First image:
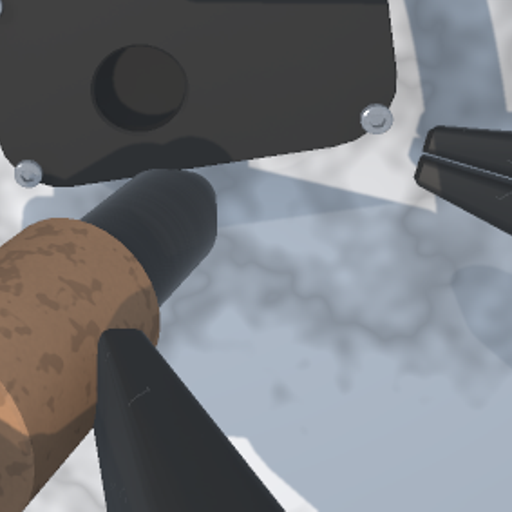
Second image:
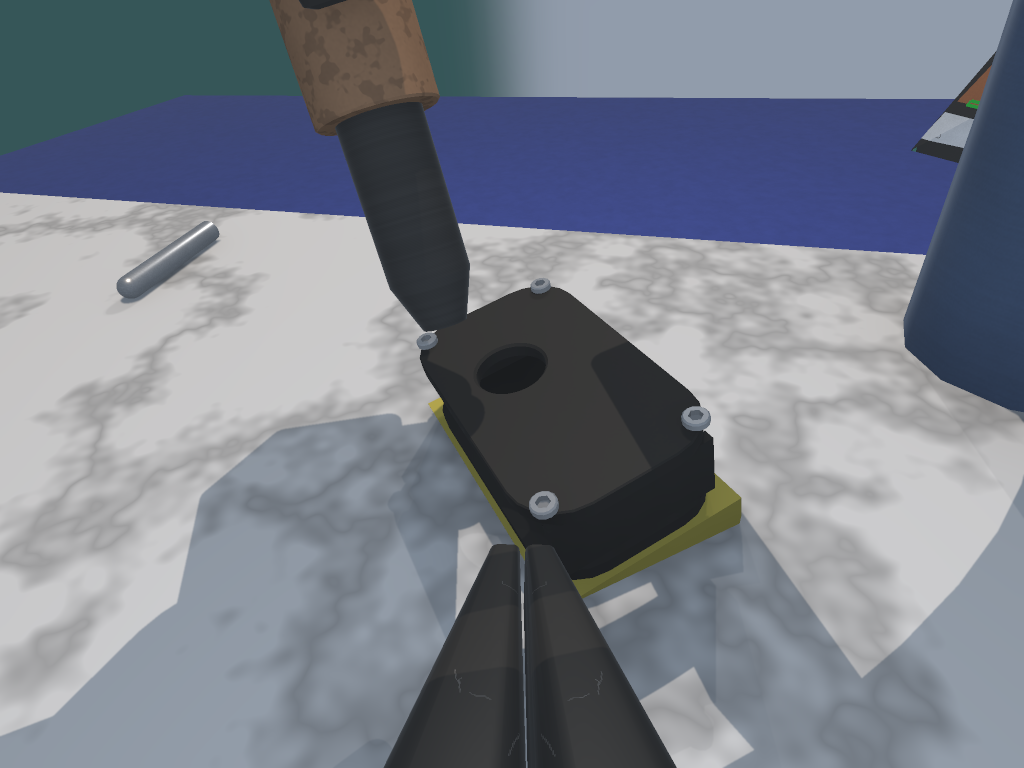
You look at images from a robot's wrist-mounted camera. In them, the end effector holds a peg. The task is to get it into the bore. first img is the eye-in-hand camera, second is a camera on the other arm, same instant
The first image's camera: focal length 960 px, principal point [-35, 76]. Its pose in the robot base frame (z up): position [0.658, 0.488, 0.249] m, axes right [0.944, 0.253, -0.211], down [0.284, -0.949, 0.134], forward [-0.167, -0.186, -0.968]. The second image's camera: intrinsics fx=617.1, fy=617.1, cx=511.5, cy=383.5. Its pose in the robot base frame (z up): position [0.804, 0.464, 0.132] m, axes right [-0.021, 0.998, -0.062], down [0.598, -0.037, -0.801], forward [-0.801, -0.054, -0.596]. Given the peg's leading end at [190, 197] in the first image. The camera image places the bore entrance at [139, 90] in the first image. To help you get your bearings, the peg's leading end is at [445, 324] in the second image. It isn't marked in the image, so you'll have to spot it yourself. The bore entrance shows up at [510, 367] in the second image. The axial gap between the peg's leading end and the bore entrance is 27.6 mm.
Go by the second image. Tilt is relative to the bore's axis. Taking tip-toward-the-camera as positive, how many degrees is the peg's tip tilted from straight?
24.1 degrees

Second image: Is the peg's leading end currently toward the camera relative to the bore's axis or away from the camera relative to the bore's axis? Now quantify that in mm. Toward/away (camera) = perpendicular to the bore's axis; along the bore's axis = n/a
10.4 mm toward

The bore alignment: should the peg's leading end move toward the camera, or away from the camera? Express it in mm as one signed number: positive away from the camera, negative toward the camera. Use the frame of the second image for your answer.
10.4
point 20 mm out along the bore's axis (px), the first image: [139, 123]
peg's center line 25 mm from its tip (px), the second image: [412, 221]
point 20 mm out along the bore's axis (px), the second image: [492, 310]
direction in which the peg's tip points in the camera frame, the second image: [0.27, 0.92, 0.28]
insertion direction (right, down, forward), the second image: [0.23, 0.73, 0.65]
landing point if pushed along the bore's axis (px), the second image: [476, 404]
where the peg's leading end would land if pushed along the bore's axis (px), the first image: [184, 143]
